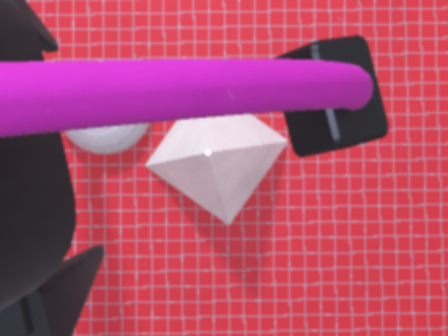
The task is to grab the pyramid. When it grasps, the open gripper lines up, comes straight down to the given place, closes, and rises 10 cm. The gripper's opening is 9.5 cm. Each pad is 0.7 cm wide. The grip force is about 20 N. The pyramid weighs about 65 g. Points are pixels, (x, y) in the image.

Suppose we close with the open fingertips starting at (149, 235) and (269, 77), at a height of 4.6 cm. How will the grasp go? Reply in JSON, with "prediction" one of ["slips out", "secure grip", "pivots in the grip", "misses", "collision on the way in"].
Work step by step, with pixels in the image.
Way in: clear.
The fingers overlap it by 2.0 cm from their tips.
Width at the pads: 1.7 cm
Once gripped, the pads press on it about 25° from head-on.
Weight: about 65 g
Center of mass: (214, 153), 0.1 cm horizontally from the middle of where it's gripped
The pads can hold that.
Answer: {"prediction": "secure grip"}
